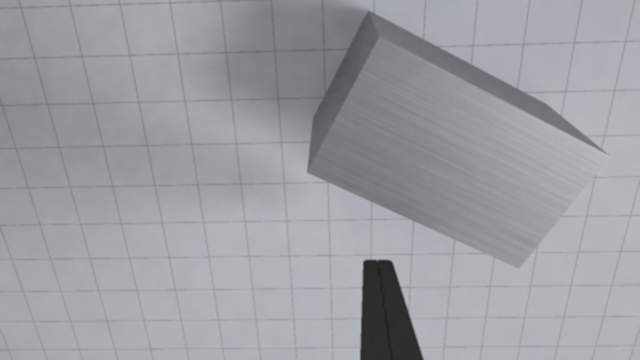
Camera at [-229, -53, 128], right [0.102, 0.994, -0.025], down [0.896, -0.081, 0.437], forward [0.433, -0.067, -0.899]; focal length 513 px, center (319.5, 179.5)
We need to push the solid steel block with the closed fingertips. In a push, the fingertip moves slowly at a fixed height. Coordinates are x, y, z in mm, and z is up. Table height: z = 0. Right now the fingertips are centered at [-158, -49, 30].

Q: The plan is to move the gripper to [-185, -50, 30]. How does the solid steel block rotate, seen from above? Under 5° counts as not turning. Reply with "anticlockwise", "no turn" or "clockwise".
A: clockwise

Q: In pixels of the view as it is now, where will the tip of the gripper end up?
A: [365, 161]

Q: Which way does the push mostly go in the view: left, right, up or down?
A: up

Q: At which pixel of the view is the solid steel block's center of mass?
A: [440, 134]

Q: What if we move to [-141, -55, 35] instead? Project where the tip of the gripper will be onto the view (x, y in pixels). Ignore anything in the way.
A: [359, 342]
